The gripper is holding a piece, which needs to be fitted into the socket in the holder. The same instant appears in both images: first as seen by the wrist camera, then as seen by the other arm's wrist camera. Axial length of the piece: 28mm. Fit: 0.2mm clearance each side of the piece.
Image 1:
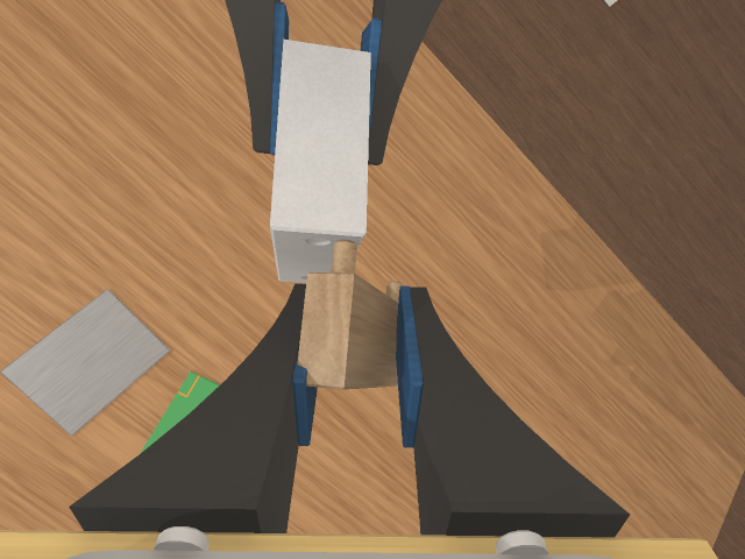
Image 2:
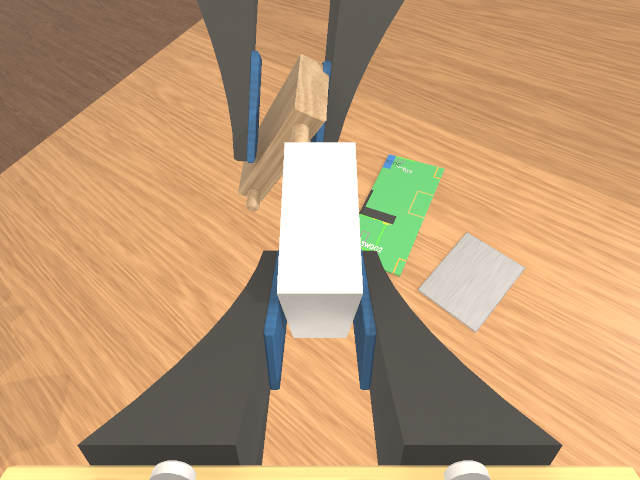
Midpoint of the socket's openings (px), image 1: [313, 263]
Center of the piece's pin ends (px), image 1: [374, 265]
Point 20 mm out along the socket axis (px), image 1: [308, 346]
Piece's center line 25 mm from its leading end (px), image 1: [366, 373]
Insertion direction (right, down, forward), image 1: [0.02, -0.98, 0.20]
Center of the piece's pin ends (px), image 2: [272, 183]
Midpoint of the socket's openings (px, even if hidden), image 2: [319, 193]
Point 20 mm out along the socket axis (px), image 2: [319, 142]
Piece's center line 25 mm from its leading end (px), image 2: [280, 120]
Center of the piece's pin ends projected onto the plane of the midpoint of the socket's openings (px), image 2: [272, 185]
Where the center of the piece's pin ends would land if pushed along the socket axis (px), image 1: [374, 262]
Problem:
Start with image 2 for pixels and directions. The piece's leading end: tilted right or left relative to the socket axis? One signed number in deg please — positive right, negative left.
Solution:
-3.2
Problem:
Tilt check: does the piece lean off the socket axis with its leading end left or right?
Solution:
Left
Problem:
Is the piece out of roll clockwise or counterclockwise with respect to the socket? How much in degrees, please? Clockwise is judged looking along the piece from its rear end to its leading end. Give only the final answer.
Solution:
Counterclockwise, 28.6 degrees
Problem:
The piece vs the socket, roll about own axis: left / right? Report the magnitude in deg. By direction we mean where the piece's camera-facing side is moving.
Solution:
Right, 28.6 degrees
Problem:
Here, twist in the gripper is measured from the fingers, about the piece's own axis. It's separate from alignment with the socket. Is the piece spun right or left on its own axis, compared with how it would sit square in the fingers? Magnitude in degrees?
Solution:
Right, 19.8 degrees
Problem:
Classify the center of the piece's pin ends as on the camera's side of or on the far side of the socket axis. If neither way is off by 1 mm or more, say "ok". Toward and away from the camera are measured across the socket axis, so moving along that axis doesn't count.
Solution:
Camera's side
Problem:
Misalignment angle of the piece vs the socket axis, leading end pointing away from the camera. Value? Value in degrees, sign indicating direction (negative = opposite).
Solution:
0.0
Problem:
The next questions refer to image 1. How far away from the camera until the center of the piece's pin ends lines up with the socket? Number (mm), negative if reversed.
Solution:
2.9
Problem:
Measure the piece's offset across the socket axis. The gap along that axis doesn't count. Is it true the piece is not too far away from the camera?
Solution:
Yes
